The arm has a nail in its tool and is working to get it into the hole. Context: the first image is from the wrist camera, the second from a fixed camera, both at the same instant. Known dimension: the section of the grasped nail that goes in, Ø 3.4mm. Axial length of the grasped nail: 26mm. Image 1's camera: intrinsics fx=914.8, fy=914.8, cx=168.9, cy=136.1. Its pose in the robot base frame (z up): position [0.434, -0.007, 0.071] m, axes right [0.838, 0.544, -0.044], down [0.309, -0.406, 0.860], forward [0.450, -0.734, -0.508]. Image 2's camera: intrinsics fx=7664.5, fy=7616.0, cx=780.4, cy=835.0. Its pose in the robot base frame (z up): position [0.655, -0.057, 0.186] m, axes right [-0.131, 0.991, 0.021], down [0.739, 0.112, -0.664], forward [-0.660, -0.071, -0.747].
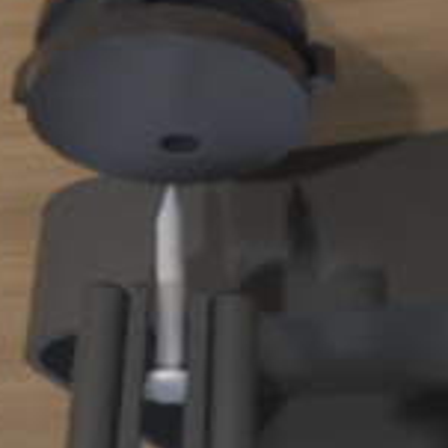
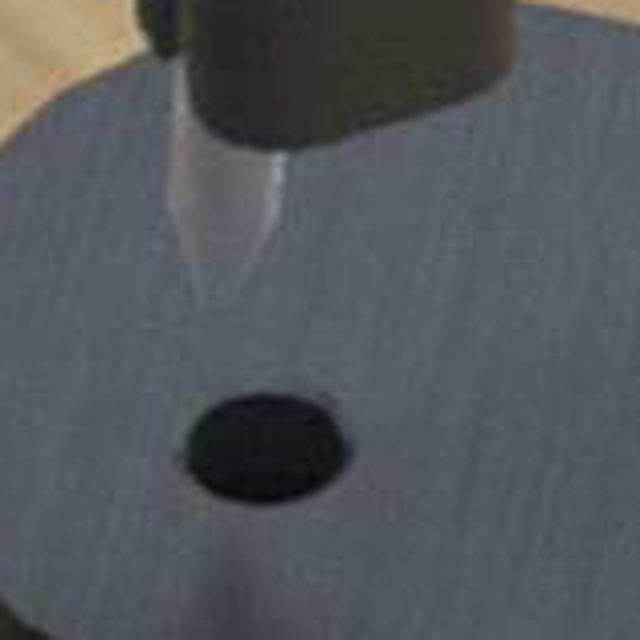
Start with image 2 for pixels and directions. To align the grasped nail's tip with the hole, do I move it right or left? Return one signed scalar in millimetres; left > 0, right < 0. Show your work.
Tip at (215, 319), hole at (264, 441)
Gap along the axis ≈ 5.1 mm
Pushed straight in, it lands at (220, 432)
Its miss has a component of 43.3 px left
Scale that way ≈ 31.64 px/mm
Offset = 43.3 / 31.64 = 1.4 mm
Answer: -1.4

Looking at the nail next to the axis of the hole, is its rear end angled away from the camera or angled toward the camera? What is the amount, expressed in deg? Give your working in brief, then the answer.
Tip at (215, 319)
10 mm back along its center line: (231, 87)
If it were straight, that would be at (203, 84)
The difference has a component of 3.2 px toward the camera
At about 22.43 px/mm, that's 3.2 / 22.43 = 0.1 mm
Its rear end leans asin(0.1 / 10) = 1° that way, so its tip points away from the camera
Answer: 1° toward

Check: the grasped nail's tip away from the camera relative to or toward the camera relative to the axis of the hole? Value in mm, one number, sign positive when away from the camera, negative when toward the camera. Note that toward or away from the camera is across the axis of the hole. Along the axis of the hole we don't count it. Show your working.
Image 2: tip at (215, 319), hole at (264, 441)
Image 1: tip at (171, 185), hole at (180, 146)
Let g be the gap along the axis, d the offset away from image 2's camera, and s the offset to the right in image 2
s ≈ -1.4 mm
In image 2 it looks 3.9 mm out along the axis: 0.7 g + 0.71 d = 3.9
In image 1 it looks 5.0 mm out along the axis: 0.87 g - 0.17 d - 0.47 s = 5.0
Solving: g = 5.1 mm, d = 0.5 mm
Answer: 0.5

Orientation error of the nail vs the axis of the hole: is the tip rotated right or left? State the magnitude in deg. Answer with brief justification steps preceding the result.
Tip at (215, 319)
10 mm back along its center line: (231, 87)
If it were straight, that would be at (203, 84)
The difference has a component of 27.8 px right
At about 33.17 px/mm, that's 27.8 / 33.17 = 0.8 mm
Its rear end leans asin(0.8 / 10) = 5° that way, so its tip points left
Answer: 5° left
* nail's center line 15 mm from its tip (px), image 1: (171, 296)
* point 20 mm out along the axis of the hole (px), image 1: (173, 296)
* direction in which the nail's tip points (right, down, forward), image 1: [0.00, -0.82, 0.57]
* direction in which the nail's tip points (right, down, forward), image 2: [-0.11, 0.65, 0.75]
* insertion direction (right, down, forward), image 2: [-0.02, 0.66, 0.75]
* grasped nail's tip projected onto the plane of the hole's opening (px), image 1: (173, 150)
